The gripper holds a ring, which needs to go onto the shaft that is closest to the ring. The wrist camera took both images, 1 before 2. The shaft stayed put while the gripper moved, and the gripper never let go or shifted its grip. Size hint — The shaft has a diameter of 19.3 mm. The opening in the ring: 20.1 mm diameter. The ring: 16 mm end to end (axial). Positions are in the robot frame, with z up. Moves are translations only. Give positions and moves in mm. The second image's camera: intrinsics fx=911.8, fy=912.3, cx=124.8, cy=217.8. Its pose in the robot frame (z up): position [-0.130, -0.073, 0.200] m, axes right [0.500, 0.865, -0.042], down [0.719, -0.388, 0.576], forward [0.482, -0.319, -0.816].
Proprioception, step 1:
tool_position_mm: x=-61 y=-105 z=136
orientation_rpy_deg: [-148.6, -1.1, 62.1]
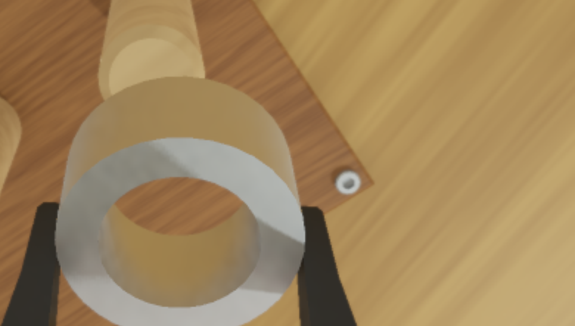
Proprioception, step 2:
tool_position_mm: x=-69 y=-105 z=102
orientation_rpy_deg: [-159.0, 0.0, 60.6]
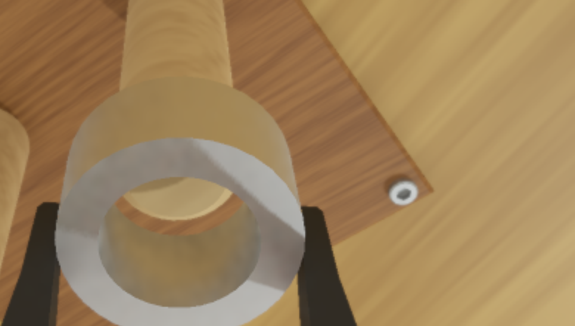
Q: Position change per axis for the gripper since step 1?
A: x=-8 y=0 z=-34
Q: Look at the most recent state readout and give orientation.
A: [-159.0, 0.0, 60.6]
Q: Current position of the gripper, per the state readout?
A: x=-69 y=-105 z=102
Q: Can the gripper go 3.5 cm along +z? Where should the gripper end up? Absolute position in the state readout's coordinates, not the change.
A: x=-69 y=-105 z=137
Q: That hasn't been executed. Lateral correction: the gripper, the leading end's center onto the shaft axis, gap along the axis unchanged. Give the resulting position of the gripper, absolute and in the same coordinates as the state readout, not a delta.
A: x=-65 y=-108 z=102
